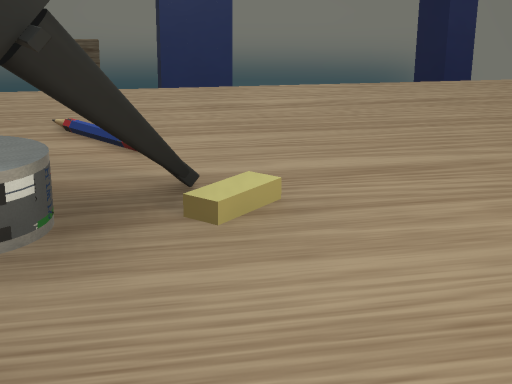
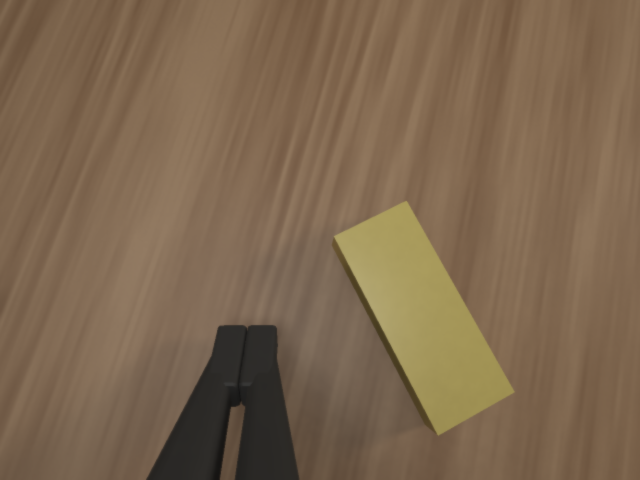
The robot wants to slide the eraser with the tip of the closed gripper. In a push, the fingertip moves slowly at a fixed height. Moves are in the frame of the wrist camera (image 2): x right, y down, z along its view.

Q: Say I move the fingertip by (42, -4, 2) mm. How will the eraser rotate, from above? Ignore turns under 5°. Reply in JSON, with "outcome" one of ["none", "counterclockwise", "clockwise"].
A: {"outcome": "none"}
